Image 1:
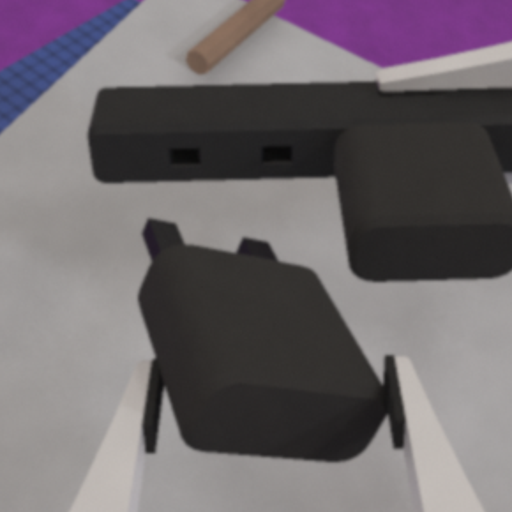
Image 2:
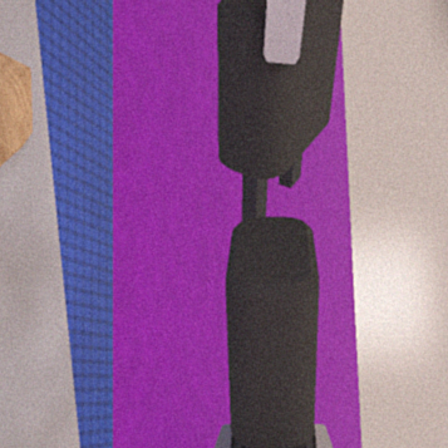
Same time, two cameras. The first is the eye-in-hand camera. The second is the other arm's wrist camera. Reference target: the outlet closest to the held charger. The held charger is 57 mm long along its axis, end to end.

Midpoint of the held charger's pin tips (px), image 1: (206, 236)
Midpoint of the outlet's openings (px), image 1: (231, 156)
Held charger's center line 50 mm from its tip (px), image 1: (279, 396)
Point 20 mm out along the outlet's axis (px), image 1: (230, 205)
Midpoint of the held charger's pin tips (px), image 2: (272, 202)
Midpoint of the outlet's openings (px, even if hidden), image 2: (272, 310)
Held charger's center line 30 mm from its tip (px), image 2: (278, 100)
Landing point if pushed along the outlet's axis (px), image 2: (272, 301)
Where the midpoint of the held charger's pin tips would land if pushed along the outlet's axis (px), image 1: (209, 157)
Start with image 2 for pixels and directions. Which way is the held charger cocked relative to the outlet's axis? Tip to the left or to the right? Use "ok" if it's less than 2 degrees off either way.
Left
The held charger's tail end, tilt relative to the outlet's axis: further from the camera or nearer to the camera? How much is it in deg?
Nearer, 16 degrees
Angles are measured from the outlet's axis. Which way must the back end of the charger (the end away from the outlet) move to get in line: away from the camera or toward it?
Away from the camera
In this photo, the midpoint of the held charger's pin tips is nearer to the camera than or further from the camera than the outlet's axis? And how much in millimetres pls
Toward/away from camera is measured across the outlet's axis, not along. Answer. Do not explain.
Further, 5.2 mm
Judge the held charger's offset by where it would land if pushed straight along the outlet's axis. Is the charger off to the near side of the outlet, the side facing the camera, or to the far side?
far
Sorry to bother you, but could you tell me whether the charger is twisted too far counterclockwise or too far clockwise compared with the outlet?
Clockwise
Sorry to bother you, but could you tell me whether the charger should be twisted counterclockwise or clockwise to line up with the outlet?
Counterclockwise
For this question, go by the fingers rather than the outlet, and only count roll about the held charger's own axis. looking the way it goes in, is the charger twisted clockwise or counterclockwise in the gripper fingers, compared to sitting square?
clockwise
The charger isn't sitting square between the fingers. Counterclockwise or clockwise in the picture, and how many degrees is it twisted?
Clockwise, 25°
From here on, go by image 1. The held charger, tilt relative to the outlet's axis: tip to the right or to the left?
Left
